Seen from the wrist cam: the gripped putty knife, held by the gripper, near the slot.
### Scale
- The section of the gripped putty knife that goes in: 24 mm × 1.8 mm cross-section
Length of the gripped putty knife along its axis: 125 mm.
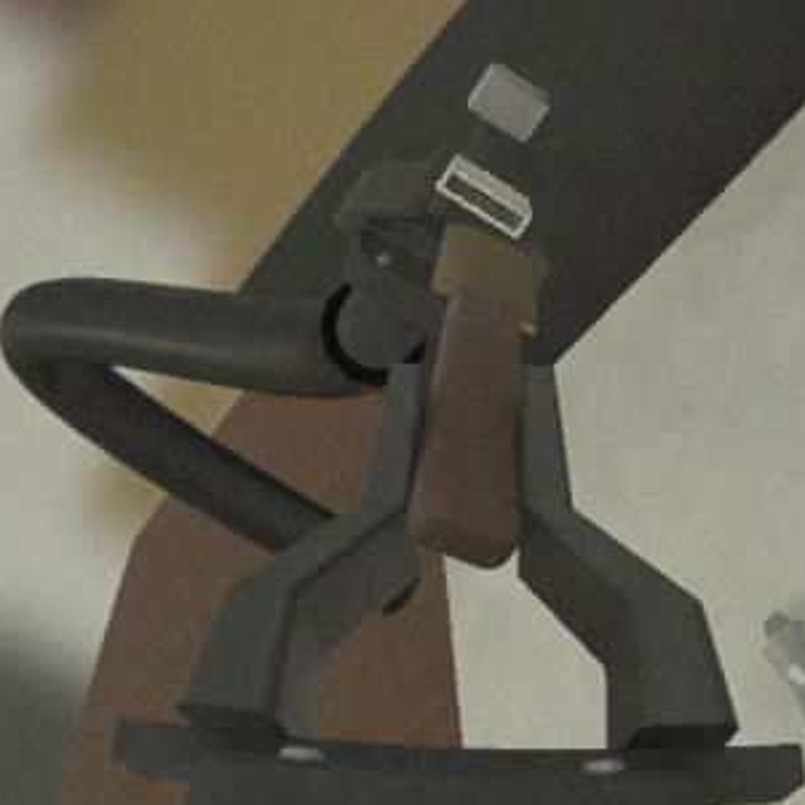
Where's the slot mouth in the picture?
(484, 202)

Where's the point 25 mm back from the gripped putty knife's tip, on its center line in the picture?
(487, 270)

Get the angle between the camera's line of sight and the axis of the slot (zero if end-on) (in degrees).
10

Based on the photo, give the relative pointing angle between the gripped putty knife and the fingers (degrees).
20

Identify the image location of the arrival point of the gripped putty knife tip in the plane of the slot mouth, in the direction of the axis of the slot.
(492, 202)

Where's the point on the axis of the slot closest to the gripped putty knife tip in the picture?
(480, 236)

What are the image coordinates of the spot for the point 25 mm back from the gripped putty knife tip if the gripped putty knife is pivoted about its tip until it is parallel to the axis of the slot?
(489, 260)

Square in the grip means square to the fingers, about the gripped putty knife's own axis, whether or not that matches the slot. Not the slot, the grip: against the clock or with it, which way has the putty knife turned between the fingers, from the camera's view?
with

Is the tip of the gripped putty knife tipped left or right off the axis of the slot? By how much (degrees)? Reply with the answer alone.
1° right

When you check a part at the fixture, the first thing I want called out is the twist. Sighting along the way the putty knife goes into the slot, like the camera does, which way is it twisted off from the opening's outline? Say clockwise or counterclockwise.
counterclockwise

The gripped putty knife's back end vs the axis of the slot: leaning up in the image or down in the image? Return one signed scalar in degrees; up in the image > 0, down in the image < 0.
-6

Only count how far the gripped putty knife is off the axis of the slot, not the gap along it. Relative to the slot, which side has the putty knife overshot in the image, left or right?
Right

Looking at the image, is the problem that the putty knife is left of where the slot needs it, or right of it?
It's right of it.
